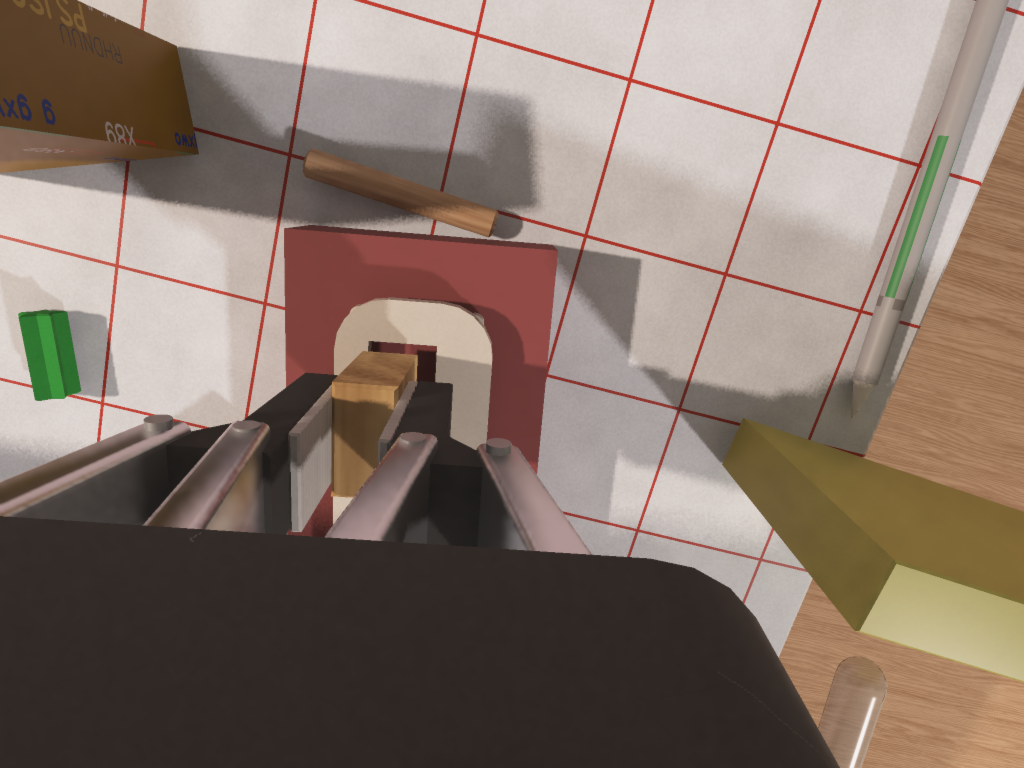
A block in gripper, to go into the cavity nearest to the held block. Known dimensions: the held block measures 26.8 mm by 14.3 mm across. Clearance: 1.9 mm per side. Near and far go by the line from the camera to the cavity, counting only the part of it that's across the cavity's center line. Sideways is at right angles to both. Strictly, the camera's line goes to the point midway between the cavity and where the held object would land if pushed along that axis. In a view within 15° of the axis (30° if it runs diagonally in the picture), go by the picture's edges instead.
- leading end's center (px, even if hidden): (389, 401)
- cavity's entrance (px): (400, 398)
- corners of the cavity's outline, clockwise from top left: (368, 340), (437, 346), (431, 453), (366, 449)
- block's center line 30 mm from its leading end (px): (366, 439)
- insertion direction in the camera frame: [-0.01, -0.27, 0.96]
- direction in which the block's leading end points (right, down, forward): [-0.02, -0.26, 0.96]
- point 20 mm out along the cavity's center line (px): (387, 422)

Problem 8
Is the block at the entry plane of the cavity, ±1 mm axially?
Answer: no
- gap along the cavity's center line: 3 mm
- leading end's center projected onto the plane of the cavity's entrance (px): (391, 398)
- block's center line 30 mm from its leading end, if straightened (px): (365, 440)
